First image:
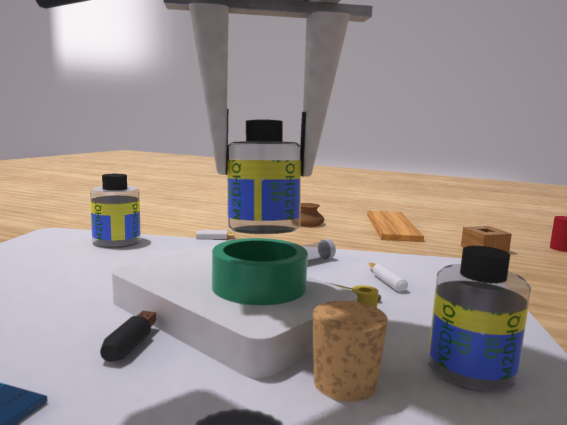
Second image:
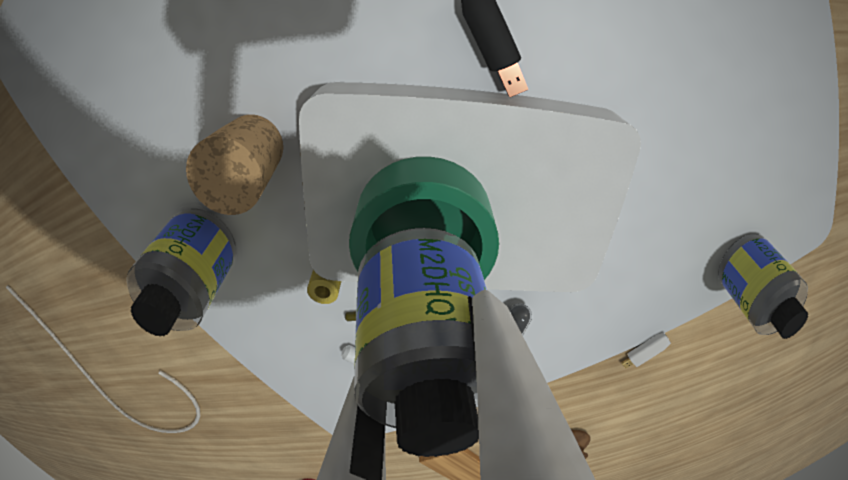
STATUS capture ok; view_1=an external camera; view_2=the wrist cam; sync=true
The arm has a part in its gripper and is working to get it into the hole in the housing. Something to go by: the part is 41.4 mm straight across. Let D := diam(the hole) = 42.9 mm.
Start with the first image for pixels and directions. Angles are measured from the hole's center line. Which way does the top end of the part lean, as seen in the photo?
Left

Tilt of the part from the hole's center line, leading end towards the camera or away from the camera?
Towards

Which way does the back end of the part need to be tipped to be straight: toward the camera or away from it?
The back end needs to be tipped toward the camera.

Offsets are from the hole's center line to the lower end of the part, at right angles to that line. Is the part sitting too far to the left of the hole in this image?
No

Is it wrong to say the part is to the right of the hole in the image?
No
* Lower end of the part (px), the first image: [264, 229]
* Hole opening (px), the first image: [260, 250]
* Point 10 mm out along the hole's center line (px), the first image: [260, 233]
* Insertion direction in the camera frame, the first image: [-0.04, 0.98, 0.20]
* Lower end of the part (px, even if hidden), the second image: [418, 274]
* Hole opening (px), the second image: [424, 250]
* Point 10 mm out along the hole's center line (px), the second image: [424, 267]
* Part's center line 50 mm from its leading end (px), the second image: [434, 402]
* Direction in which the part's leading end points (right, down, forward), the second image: [-0.09, -0.61, 0.79]
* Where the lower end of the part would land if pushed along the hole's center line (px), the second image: [419, 252]
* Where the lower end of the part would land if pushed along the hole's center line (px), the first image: [263, 250]
